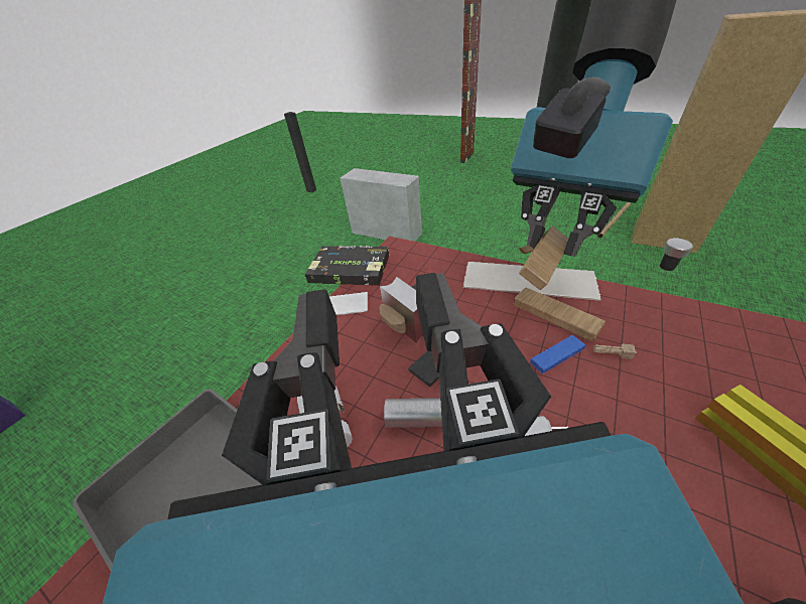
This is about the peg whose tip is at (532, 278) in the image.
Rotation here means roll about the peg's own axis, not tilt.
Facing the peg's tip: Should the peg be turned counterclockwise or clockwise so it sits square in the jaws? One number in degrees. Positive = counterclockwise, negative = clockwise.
28.1
